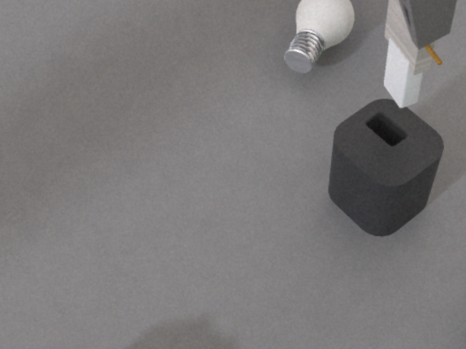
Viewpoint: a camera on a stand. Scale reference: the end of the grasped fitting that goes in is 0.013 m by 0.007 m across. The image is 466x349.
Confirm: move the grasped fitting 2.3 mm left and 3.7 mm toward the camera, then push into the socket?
No. Turn the grasped fitting 17.2° counterclockwise, as seen from its rear end. Then make that move, and slide it straight in.
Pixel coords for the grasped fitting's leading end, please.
(400, 93)
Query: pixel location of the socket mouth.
(386, 129)
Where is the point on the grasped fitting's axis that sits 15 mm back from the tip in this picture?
(405, 63)
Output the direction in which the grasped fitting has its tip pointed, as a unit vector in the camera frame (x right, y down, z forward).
[0.03, 0.59, 0.81]
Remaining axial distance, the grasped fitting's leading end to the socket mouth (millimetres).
16.2 mm
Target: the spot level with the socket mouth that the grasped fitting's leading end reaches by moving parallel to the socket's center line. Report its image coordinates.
(394, 122)
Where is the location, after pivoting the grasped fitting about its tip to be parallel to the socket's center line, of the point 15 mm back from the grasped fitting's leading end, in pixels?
(406, 64)
